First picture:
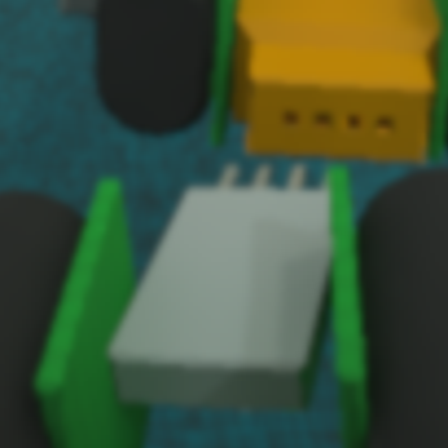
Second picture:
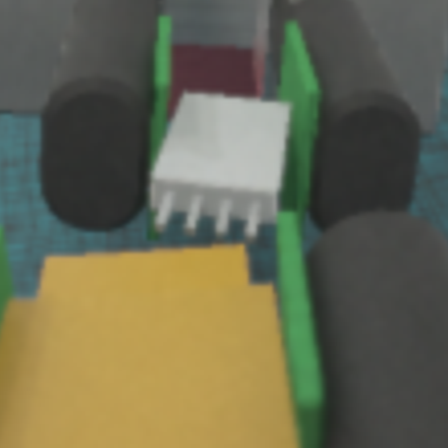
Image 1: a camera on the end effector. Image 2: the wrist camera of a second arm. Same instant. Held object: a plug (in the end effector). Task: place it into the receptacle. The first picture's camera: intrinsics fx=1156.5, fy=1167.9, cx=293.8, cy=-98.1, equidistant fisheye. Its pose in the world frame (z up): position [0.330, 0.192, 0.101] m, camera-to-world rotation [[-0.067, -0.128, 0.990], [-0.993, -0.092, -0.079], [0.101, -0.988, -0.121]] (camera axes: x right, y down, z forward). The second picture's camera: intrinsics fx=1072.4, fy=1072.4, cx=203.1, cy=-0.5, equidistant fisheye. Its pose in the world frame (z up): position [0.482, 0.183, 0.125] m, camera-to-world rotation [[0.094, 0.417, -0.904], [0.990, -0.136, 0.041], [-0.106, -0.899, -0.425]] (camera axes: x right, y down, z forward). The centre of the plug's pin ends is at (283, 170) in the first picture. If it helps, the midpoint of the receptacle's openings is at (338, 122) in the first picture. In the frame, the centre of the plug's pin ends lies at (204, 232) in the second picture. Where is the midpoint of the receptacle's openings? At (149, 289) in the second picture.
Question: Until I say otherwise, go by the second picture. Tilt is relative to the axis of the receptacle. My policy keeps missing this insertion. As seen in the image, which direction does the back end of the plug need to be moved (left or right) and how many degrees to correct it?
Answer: Left, 9 degrees

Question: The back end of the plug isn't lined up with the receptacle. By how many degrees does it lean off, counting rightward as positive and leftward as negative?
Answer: +9°

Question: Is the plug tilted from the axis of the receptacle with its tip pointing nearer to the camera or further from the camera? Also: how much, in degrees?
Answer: 1° further

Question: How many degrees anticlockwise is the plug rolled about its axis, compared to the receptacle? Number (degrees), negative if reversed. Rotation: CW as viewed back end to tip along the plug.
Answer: 8
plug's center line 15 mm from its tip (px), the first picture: (244, 281)
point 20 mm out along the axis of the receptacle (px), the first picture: (347, 257)
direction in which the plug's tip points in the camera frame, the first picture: [0.16, -0.26, 0.95]
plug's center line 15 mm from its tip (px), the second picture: (224, 156)
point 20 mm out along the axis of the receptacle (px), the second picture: (154, 176)
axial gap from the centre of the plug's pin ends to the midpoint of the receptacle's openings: 8.6 mm
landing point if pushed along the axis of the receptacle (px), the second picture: (207, 286)
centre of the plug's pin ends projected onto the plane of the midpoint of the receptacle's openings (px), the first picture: (284, 119)
